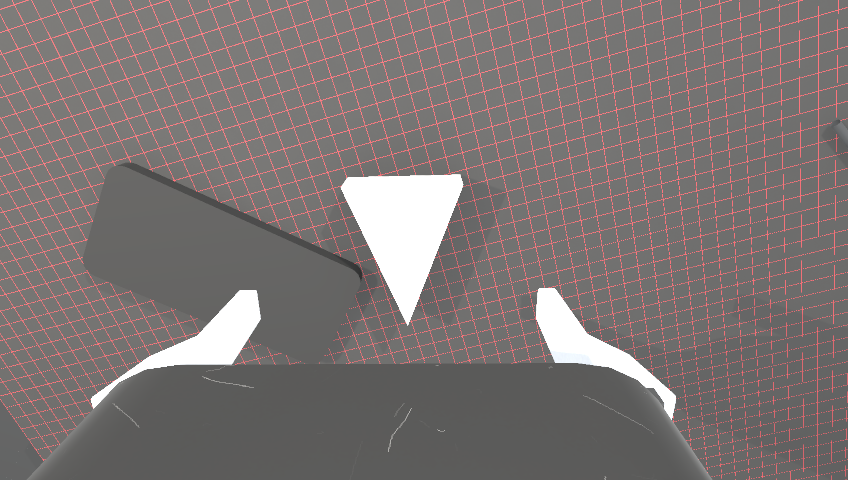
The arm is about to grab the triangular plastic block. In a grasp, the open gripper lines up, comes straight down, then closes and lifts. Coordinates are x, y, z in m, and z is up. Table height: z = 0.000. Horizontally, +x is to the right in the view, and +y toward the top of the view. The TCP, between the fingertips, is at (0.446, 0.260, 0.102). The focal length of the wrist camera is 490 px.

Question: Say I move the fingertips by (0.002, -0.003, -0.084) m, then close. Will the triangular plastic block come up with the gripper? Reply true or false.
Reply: true

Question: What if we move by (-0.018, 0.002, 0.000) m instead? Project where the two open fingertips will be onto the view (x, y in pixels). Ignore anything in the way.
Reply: (205, 299) and (484, 298)

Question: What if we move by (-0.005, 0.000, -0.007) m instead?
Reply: (250, 296) and (518, 294)
